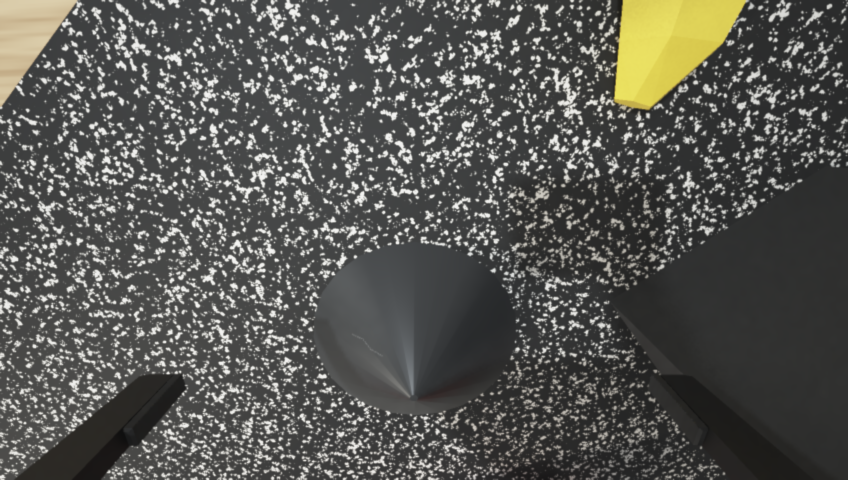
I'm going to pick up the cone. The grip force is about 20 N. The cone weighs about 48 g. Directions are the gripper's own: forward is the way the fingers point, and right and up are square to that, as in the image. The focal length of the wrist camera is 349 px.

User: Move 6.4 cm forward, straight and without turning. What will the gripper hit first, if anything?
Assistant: The table
